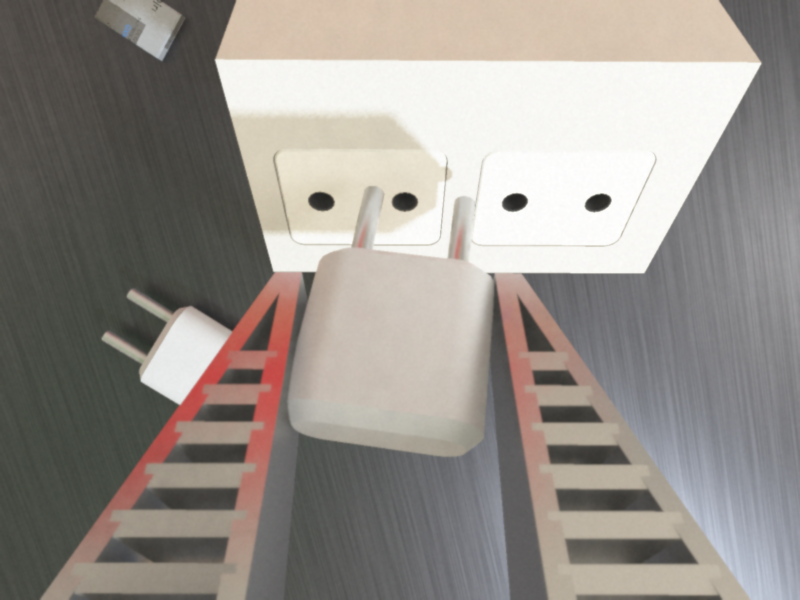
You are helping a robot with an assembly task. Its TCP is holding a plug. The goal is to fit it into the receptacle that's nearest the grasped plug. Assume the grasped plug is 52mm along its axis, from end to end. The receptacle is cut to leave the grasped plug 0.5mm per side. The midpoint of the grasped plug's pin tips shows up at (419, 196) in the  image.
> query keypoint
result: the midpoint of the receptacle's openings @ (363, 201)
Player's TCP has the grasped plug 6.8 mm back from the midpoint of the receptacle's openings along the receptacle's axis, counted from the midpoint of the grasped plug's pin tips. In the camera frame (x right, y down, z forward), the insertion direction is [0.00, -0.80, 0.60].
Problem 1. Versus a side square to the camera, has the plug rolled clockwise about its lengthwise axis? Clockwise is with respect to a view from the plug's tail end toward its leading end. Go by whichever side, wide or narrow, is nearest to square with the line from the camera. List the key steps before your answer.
Across its leading end, its midline runs from (364, 190) to (474, 202)
Square to the camera, that would run from (364, 186) to (474, 205)
So it's rolled about 5° counterclockwise
Final answer: no
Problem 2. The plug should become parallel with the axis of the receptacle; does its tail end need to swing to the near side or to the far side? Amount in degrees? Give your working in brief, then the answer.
If it were straight, the plug would be seen about 43° from end-on
It's seen about 49° from end-on
Its tail end leans 49 - 43 = 6° to the far side, so its leading end points to the near side
Final answer: near side, 6°
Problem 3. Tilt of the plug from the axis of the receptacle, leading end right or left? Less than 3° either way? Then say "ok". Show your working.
Leading end at (419, 196)
50 mm back along its center line: (380, 427)
If it were straight, that would be at (425, 418)
The difference has a component of 43.9 px left
At about 6.24 px/mm, that's 43.9 / 6.24 = 7.0 mm
Its tail end leans asin(7.0 / 50) = 8° that way, so its leading end points right
Final answer: right
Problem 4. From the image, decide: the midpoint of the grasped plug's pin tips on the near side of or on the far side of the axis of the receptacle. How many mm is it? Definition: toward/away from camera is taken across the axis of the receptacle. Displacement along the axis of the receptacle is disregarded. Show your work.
Leading end at (419, 196), receptacle at (363, 201)
Gap along the axis ≈ 6.8 mm
Pushed straight in, it lands at (418, 174)
Its miss has a component of 28.9 px to the near side
Scale that way ≈ 3.4 px/mm
Offset = 28.9 / 3.4 = 8.5 mm
Final answer: near side, 8.5 mm
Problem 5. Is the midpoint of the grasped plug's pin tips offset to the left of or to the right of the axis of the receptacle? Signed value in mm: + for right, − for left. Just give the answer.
12.2
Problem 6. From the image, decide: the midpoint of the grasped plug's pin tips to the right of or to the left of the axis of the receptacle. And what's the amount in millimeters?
right, 12.2 mm
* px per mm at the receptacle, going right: 4.4
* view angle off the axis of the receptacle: 44°
